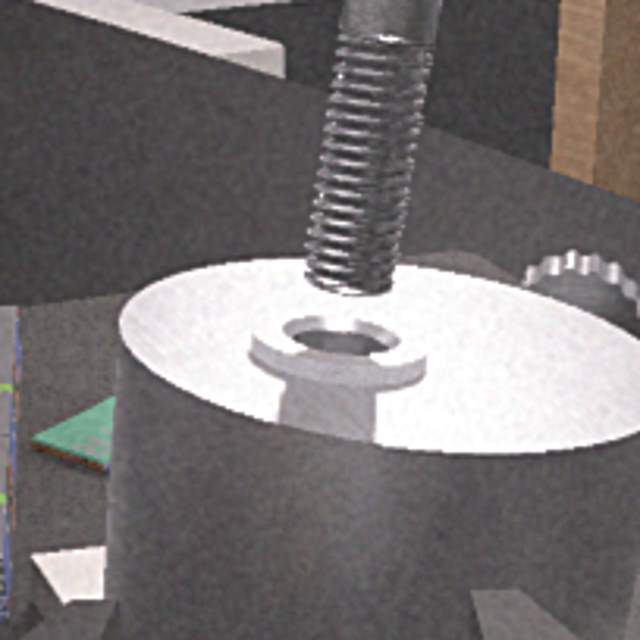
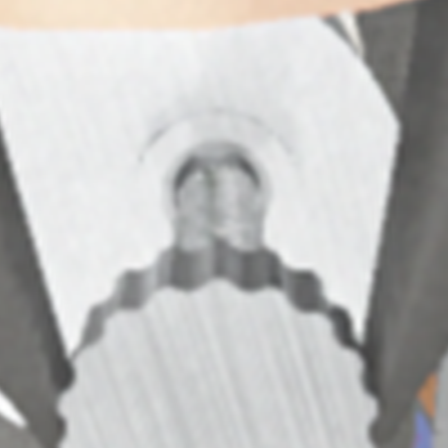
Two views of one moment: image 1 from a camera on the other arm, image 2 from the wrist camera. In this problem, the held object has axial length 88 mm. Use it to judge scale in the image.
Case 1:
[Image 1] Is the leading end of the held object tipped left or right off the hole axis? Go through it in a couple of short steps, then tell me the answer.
Leading end at [347, 283]
30 mm back along its center line: [374, 112]
If it were straight, that would be at [369, 110]
The difference has a component of 6.0 px right
At about 6.15 px/mm, that's 6.0 / 6.15 = 1.0 mm
Its rear end leans asin(1.0 / 30) = 2° that way, so its leading end points left
So: Left

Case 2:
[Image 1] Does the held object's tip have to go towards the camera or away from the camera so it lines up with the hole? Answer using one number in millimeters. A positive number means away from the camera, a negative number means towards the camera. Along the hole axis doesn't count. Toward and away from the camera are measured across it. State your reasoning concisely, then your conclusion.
Image 1: leading end at [347, 283], hole at [341, 334]
Image 2: leading end at [218, 207], hole at [216, 194]
Let g be the gap along the axis, d the offset away from image 1's camera, and s the offset to the right in image 1
s ≈ 0.0 mm
In image 1 it looks 8.7 mm out along the axis: 0.95 g + 0.32 d = 8.7
In image 2 it looks 2.2 mm out along the axis: 0.32 g + 0.91 d - 0.27 s = 2.2
Solving: g = 9.5 mm, d = -0.9 mm
So: 0.9

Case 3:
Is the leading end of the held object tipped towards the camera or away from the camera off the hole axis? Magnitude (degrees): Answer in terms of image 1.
Away, 1 deg
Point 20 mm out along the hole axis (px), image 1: [355, 222]
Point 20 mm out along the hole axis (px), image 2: [219, 231]
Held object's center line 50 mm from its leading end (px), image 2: [217, 312]
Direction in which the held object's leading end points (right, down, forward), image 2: [0.04, -0.44, 0.90]
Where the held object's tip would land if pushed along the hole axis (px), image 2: [217, 190]
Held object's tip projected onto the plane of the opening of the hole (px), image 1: [341, 336]

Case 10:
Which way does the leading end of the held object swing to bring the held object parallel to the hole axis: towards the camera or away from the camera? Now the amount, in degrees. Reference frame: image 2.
Towards, 1 deg

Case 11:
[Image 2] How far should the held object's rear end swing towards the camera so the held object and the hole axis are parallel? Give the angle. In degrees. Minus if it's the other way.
-1
